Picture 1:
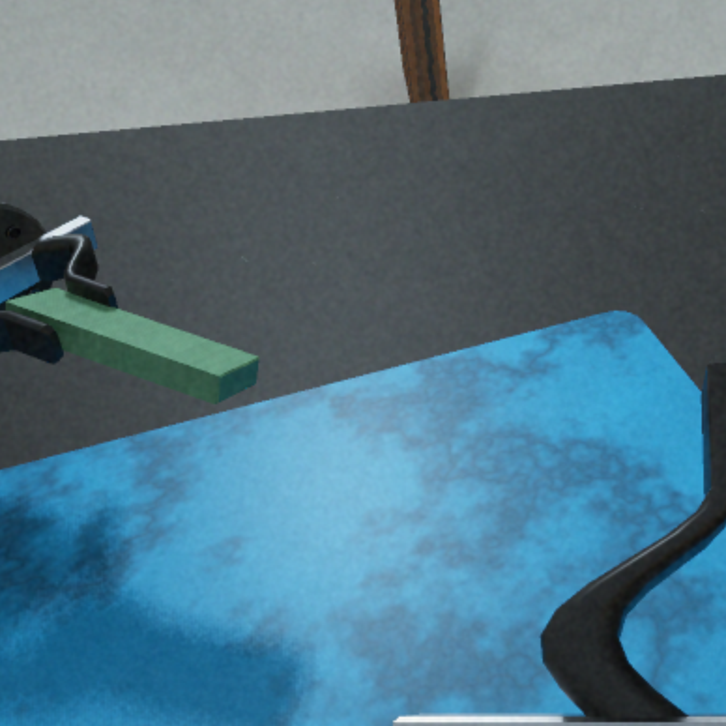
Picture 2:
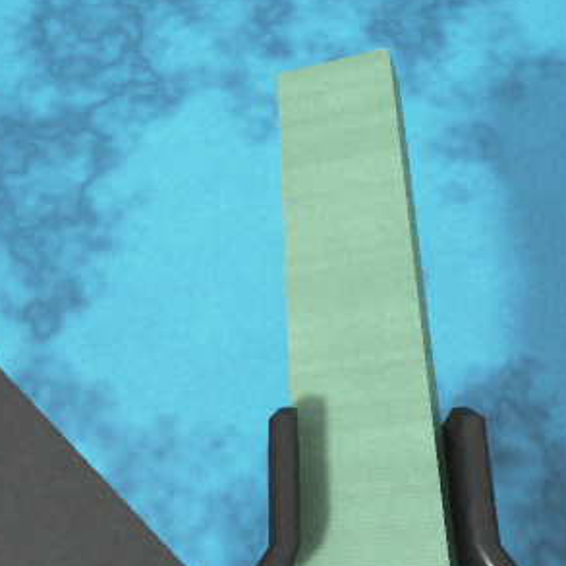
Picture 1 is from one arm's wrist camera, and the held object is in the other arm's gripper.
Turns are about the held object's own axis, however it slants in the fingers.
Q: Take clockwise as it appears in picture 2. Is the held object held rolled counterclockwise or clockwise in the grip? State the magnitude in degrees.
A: 19 degrees counterclockwise
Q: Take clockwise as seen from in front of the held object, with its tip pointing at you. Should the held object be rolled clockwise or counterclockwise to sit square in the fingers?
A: Counterclockwise
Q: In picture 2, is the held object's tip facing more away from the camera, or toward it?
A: Away
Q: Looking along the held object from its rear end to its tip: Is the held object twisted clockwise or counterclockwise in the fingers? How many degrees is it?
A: 19 degrees counterclockwise
